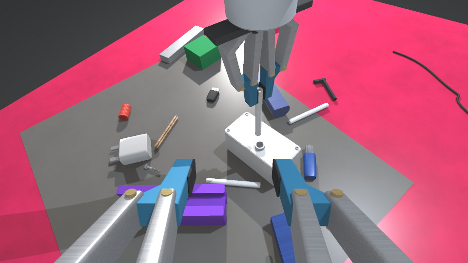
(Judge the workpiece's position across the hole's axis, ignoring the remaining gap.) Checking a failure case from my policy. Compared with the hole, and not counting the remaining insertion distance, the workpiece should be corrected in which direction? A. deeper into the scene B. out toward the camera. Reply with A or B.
B
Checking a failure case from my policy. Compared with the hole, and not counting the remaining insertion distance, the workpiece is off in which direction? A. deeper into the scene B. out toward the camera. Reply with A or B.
A
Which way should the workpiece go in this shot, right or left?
It should go right.
